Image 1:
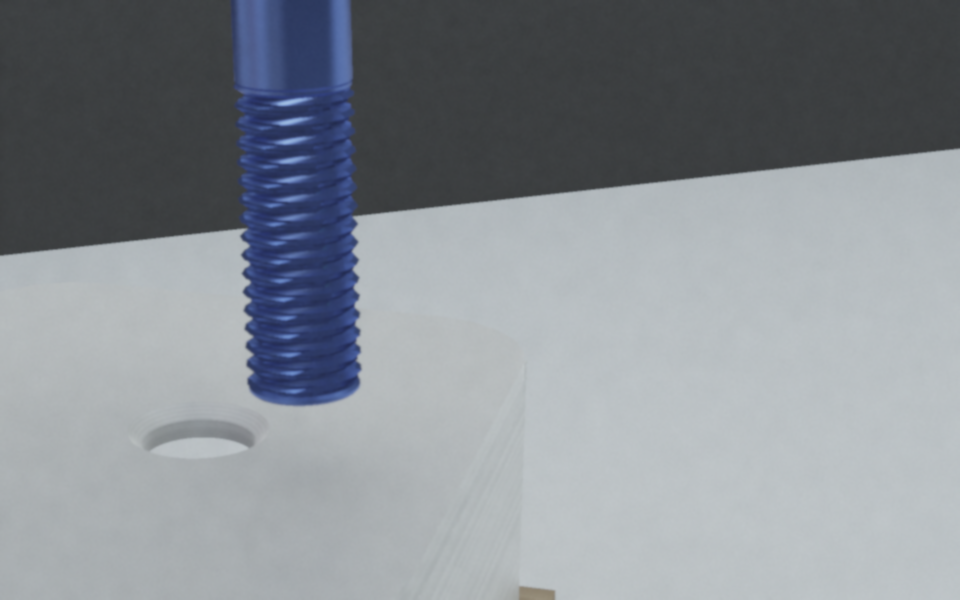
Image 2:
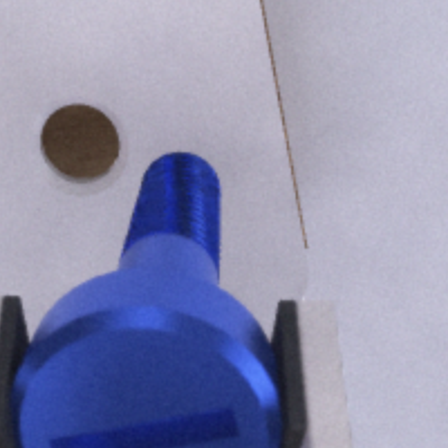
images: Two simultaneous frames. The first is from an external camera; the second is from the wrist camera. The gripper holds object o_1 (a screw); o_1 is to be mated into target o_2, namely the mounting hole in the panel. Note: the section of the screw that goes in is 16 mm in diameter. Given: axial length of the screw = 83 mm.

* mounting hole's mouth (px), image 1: (198, 429)
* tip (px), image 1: (304, 388)
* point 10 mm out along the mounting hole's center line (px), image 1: (197, 365)
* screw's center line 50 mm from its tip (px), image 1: (291, 25)
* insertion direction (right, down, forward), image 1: [-0.02, 0.94, 0.34]
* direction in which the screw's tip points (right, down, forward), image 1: [0.01, 0.96, 0.29]
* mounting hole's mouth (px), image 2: (78, 147)
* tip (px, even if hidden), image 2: (181, 190)
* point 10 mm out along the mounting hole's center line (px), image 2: (74, 164)
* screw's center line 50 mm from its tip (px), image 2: (163, 304)
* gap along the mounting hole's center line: 12 mm
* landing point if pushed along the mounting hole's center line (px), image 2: (180, 169)
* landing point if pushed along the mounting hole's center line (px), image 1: (305, 470)
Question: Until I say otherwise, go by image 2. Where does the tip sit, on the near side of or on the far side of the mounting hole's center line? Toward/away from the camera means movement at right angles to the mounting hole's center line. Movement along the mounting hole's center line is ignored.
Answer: far side
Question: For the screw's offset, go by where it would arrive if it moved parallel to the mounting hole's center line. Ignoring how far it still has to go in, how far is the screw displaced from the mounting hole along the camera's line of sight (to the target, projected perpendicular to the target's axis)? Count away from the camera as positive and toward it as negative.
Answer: +1 mm
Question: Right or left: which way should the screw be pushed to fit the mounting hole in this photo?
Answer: It should be pushed to the left.
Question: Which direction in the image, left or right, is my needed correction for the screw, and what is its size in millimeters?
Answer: Left, 21 mm
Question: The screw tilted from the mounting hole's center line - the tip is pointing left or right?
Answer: right
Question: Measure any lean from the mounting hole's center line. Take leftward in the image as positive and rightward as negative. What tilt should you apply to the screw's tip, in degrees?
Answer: 3.6°
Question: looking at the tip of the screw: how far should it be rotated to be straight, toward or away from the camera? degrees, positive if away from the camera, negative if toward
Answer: -1.6°
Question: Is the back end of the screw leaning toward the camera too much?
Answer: Yes
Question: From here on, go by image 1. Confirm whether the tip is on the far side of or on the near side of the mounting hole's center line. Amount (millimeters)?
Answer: near side, 15 mm
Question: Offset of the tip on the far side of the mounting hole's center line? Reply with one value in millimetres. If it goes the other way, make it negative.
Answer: -15
